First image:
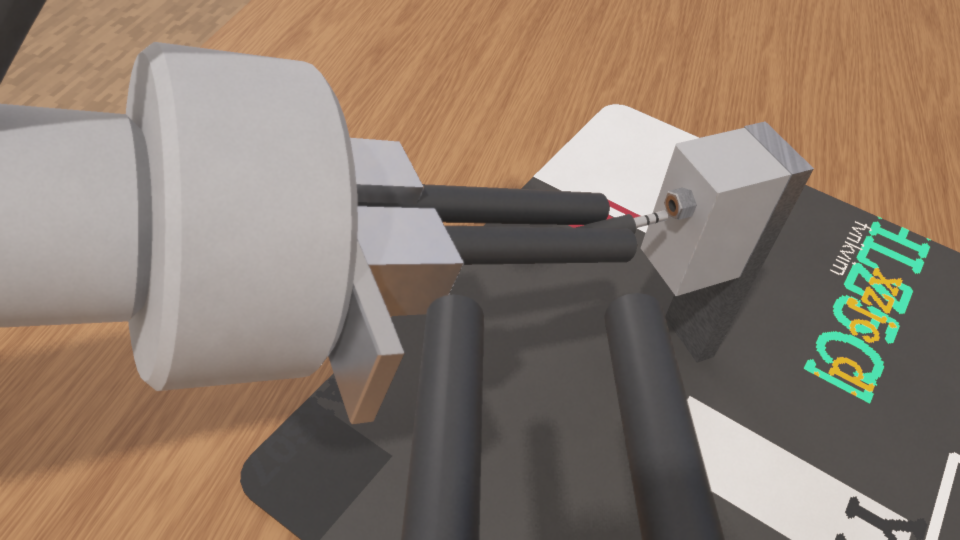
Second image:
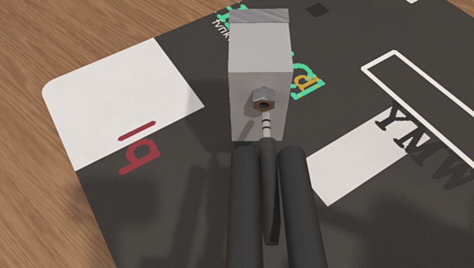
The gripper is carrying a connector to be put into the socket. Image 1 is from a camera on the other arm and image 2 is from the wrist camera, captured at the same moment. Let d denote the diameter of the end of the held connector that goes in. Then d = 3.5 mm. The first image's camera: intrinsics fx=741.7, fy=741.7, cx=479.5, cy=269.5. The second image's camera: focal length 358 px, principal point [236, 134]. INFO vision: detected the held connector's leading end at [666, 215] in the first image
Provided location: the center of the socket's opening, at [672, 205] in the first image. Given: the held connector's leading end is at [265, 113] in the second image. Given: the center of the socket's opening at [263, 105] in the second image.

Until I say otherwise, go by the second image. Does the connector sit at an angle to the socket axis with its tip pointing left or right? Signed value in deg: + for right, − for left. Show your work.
Tip at [265, 113]
50 mm back along its center line: [271, 231]
If it were straight, that would be at [271, 231]
The difference has a component of 0.0 px right
At about 2.97 px/mm, that's 0.0 / 2.97 = 0.0 mm
Its tail end leans asin(0.0 / 50) = 0° that way
Final answer: 0

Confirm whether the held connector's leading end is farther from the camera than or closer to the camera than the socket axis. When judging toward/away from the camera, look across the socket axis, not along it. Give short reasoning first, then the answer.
The second image: tip at [265, 113], socket at [263, 105]
The first image: tip at [666, 215], socket at [672, 205]
Let g be the gap along the axis, d the offset away from the second image's camera, and s the offset to the right in the second image
s ≈ 0.7 mm
In the second image it looks 3.4 mm out along the axis: 0.79 g + 0.61 d = 3.4
In the first image it looks 2.5 mm across the axis (down is positive): 0.69 d + 0.72 s = 2.5
Solving: g = 2.1 mm, d = 2.9 mm
Final answer: Farther

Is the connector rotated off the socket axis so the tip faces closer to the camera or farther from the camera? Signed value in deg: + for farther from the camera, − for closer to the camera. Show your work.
If it were straight, the connector would be seen about 53° from end-on
It's seen about 53° from end-on
Its tail end leans 53 - 53 = 0°
Final answer: 0
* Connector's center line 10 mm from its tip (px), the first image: [640, 221]
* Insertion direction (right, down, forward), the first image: [0.92, -0.24, 0.30]
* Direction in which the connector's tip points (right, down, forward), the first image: [0.92, -0.24, 0.30]
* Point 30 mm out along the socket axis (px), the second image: [266, 170]
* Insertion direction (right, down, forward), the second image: [0.01, -0.84, 0.55]
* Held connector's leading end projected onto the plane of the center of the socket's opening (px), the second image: [265, 109]
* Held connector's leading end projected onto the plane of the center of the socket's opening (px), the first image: [671, 213]

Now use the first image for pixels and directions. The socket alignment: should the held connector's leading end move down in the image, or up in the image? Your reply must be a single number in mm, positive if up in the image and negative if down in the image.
+2.5
